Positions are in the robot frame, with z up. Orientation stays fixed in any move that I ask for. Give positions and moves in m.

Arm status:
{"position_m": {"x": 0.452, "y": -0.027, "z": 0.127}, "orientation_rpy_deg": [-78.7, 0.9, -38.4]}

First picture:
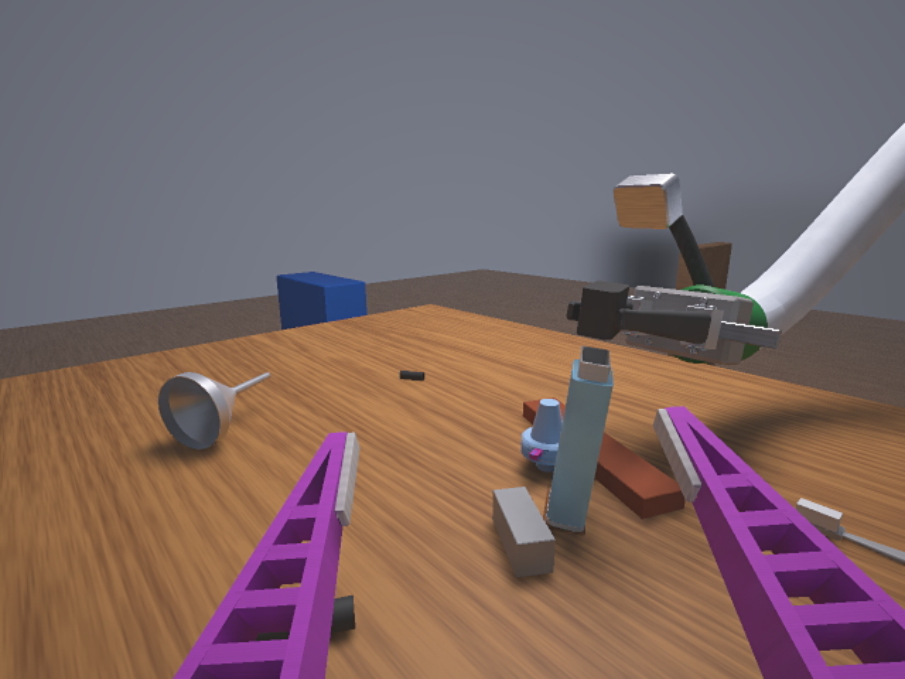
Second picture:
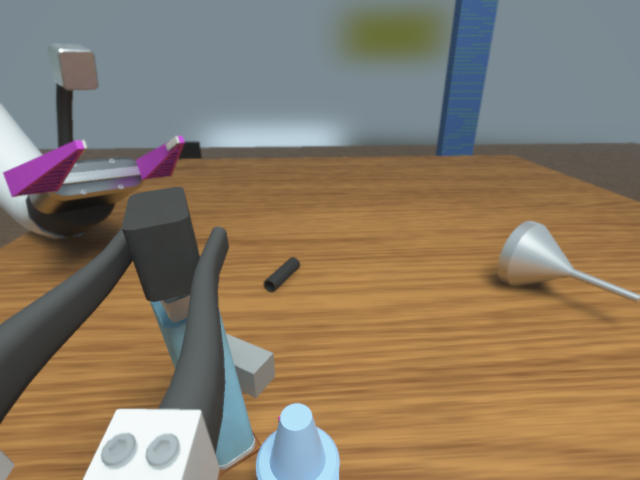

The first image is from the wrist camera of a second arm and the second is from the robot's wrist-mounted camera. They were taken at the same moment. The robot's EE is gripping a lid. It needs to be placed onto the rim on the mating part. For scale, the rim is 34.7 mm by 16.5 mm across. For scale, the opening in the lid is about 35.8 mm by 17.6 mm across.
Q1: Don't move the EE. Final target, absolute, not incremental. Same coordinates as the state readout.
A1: {"x": 0.452, "y": -0.027, "z": 0.127}
